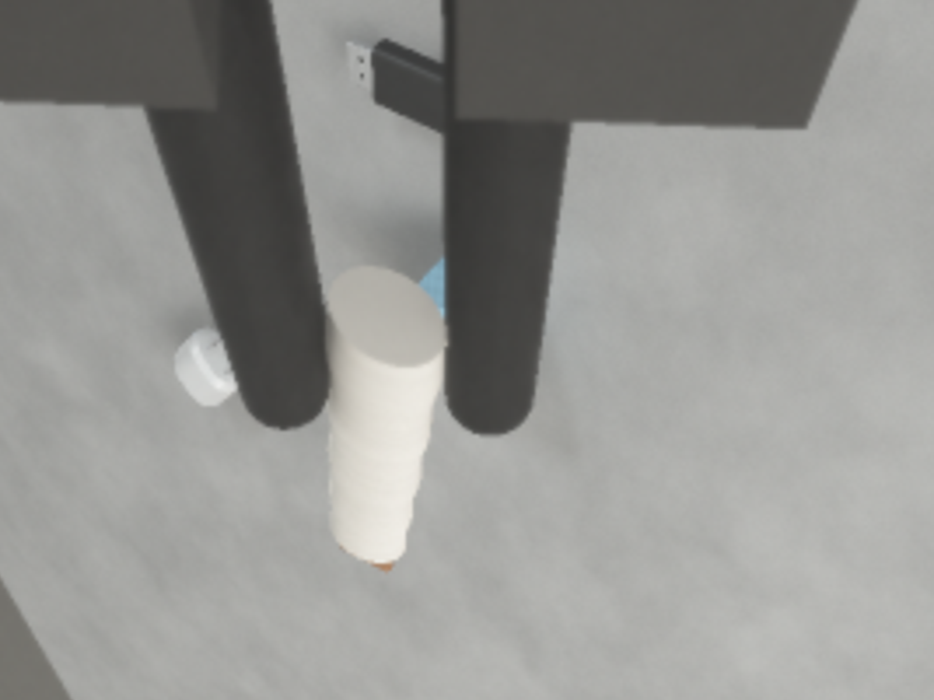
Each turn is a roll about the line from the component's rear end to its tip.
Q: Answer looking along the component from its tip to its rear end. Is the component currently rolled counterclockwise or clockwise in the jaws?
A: counterclockwise
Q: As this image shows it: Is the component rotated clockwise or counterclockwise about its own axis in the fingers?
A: clockwise
